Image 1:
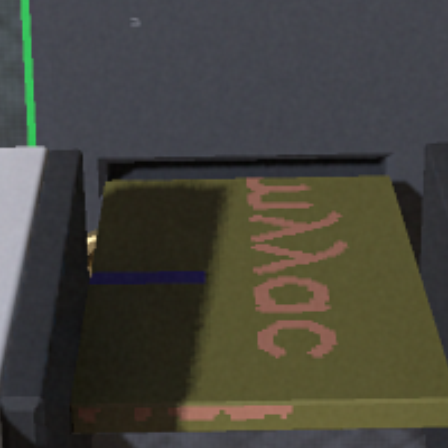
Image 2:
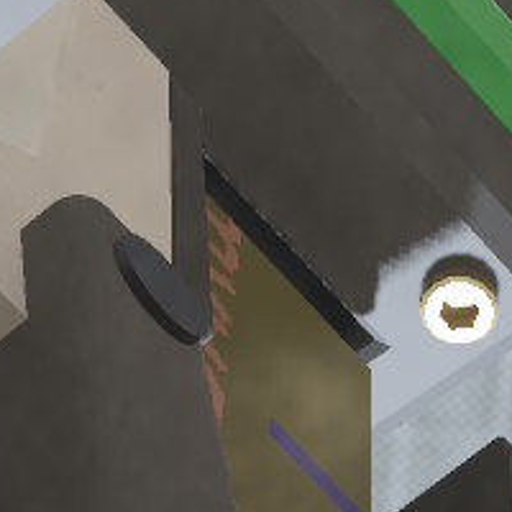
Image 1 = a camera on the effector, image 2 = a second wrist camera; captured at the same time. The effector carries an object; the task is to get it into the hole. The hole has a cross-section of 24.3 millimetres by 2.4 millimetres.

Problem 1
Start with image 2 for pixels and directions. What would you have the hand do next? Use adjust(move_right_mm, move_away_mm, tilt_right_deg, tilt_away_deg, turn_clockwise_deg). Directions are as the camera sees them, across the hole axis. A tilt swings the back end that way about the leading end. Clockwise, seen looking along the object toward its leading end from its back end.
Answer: adjust(0.0, 0.0, 0, 0, 0)
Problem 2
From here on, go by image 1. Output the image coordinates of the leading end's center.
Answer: (247, 188)
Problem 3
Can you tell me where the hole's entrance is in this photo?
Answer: (246, 176)
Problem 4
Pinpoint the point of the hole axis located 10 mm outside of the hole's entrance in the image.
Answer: (250, 230)
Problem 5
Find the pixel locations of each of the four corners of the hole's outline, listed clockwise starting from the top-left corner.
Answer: (105, 165), (387, 160), (386, 186), (106, 191)
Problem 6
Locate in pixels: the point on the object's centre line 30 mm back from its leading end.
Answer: (262, 398)
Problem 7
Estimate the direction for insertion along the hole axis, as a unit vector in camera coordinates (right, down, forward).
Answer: [0.00, -0.23, 0.97]
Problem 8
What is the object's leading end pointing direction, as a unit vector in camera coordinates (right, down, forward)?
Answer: [0.00, -0.23, 0.97]
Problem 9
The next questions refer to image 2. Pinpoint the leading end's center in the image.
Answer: (227, 237)
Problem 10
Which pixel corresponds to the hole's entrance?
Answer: (229, 216)
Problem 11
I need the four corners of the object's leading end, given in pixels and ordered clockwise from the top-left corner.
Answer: (79, 104), (105, 83), (371, 367), (344, 386)
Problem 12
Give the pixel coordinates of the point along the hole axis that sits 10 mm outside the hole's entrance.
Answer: (220, 300)
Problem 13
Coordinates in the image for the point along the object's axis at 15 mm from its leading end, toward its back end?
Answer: (211, 372)
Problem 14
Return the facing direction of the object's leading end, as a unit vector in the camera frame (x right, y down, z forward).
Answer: [0.12, -0.34, 0.93]
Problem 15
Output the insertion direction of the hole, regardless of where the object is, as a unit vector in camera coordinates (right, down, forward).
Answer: [0.12, -0.34, 0.93]
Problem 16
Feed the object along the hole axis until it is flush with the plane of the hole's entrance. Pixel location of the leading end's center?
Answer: (229, 217)
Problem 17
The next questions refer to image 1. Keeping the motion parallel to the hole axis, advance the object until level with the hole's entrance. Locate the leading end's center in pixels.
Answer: (246, 175)
